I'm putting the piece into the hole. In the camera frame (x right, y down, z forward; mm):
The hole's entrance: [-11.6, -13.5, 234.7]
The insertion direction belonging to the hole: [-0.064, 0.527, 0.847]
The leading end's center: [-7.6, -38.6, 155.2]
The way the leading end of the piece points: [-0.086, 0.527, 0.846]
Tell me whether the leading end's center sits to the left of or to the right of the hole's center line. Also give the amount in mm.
1 mm left

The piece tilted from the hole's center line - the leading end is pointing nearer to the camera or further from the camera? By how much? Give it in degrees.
0 deg

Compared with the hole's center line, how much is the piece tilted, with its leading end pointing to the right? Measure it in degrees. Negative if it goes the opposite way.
-1

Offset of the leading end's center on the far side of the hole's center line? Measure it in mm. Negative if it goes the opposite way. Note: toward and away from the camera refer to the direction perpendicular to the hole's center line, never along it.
-21
